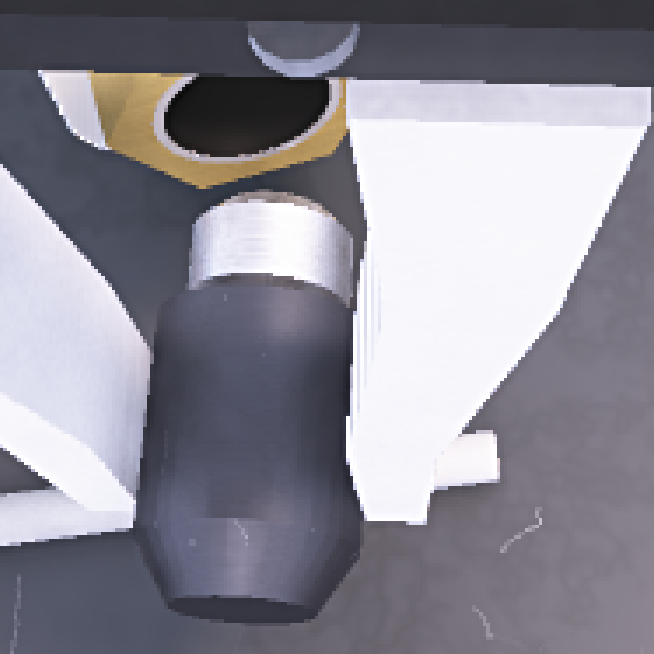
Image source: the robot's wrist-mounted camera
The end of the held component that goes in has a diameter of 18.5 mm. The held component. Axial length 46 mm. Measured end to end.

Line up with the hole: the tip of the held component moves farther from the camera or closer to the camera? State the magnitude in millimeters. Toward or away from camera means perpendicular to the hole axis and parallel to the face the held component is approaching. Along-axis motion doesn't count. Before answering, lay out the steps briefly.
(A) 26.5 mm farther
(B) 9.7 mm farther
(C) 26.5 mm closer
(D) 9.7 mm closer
Tip at [276, 218], hole at [248, 109]
Gap along the axis ≈ 8.7 mm
Pushed straight in, it lands at [258, 154]
Its miss has a component of 46.0 px farther from the camera
Scale that way ≈ 4.73 px/mm
Offset = 46.0 / 4.73 = 9.7 mm
=> D

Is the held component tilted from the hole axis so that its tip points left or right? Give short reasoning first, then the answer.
Tip at [276, 218]
30 mm back along its center line: [254, 464]
If it were straight, that would be at [342, 454]
The difference has a component of 87.2 px left
At about 9.09 px/mm, that's 87.2 / 9.09 = 9.6 mm
Its rear end leans asin(9.6 / 30) = 19° that way, so its tip points right
=> right

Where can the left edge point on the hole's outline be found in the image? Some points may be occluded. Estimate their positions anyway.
[165, 130]

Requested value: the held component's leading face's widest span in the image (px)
112 px

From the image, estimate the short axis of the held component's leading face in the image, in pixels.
50 px

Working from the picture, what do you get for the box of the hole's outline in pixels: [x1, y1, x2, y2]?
[163, 55, 330, 157]

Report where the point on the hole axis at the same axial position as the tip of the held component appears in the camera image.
[267, 176]

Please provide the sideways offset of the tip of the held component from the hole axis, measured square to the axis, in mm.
9.7 mm
